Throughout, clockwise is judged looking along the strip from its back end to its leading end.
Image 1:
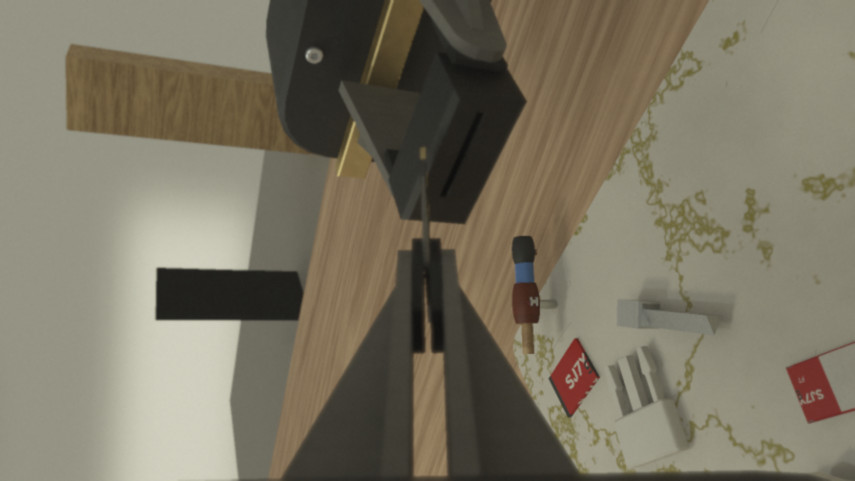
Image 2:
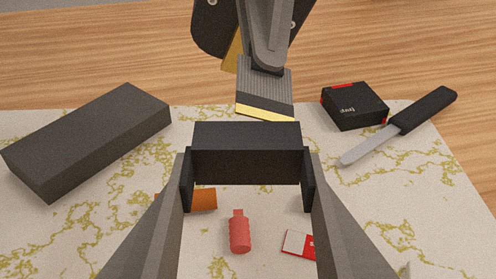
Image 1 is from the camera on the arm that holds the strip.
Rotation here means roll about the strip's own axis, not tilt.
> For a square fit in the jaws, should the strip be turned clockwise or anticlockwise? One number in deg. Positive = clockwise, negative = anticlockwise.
2
